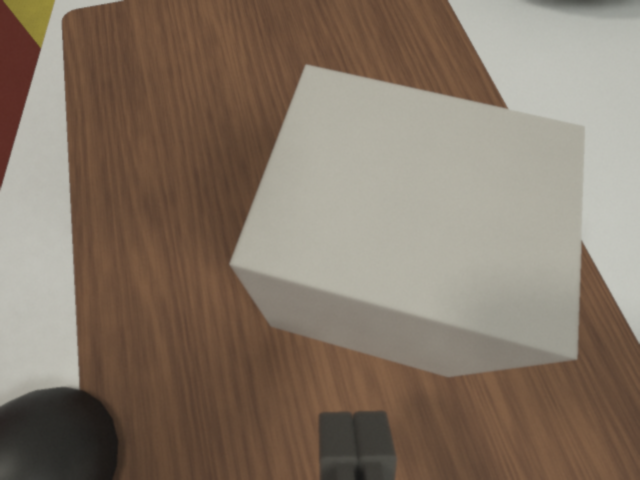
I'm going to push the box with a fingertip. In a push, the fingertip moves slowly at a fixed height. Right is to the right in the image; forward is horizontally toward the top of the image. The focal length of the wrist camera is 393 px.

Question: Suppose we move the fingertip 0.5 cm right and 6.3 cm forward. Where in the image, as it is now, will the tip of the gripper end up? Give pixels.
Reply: [361, 237]

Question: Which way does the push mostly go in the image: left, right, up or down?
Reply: up

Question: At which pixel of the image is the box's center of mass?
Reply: [390, 250]

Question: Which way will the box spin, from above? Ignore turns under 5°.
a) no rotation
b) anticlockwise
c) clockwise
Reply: c

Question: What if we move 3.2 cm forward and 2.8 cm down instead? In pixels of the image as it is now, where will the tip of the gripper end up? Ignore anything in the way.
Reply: [343, 339]
